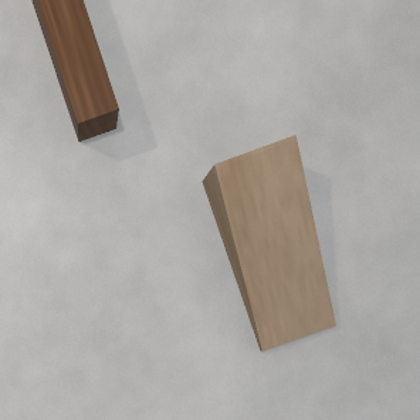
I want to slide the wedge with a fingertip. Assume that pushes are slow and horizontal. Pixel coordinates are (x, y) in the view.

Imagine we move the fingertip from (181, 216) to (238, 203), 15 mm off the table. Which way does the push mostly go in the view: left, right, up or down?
right

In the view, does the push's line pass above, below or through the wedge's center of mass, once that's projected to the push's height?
Above it

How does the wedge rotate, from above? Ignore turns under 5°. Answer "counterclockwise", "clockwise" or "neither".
clockwise
